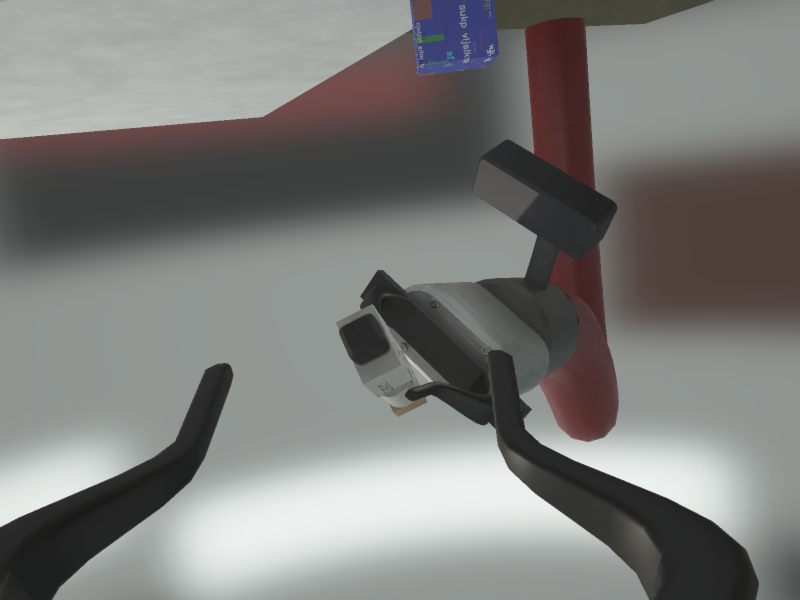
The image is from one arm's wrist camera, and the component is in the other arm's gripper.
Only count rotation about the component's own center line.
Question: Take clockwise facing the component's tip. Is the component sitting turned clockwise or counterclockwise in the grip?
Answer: clockwise
